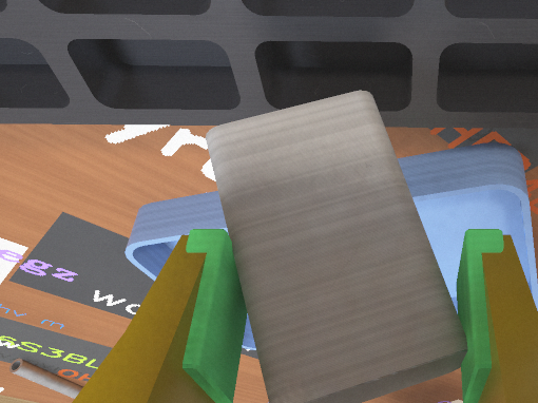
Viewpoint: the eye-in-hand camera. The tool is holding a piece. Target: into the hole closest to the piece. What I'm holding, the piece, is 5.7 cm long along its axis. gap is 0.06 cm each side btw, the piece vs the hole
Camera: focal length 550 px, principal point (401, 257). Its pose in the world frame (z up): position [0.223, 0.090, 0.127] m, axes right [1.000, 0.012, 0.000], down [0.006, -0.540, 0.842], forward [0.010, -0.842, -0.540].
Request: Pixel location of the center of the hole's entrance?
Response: (336, 78)
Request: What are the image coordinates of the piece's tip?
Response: (295, 135)
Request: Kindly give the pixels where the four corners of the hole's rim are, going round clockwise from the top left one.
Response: (250, 40), (413, 42), (410, 111), (268, 110)
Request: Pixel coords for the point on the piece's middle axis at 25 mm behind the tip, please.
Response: (327, 235)
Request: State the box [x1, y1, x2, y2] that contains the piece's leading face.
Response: [200, 85, 374, 179]
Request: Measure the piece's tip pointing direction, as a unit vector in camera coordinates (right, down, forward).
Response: [-0.32, -0.88, 0.35]
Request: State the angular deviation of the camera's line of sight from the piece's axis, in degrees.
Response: 54
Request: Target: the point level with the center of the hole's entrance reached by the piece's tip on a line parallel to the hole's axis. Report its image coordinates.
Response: (305, 70)
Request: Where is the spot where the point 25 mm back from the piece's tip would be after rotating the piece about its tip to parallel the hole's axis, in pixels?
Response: (282, 229)
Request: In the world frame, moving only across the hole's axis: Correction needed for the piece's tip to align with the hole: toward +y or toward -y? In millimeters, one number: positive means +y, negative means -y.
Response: -2.3
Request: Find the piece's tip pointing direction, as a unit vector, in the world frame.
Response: [-0.32, 0.17, -0.93]
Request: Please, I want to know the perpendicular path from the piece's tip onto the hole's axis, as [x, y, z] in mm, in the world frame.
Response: [7.2, -2.3, 0.0]
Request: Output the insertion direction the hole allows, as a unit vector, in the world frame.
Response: [0.00, 0.00, -1.00]
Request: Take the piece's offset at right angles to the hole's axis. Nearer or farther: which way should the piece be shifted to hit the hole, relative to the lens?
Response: Farther
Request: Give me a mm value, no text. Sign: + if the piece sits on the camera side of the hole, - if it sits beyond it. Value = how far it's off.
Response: 0.8
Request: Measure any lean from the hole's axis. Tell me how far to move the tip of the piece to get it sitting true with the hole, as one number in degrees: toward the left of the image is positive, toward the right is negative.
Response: -20°
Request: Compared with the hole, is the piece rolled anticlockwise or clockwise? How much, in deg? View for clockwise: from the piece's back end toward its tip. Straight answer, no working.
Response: 1° anticlockwise
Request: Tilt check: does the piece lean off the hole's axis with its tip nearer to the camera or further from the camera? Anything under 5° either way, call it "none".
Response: Nearer
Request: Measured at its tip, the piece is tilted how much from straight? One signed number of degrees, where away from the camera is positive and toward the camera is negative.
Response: -6°
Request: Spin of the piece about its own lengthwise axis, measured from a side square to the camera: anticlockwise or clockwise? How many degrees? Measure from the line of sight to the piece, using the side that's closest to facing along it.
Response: 2° clockwise
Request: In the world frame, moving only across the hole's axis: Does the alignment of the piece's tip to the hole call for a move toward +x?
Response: Yes
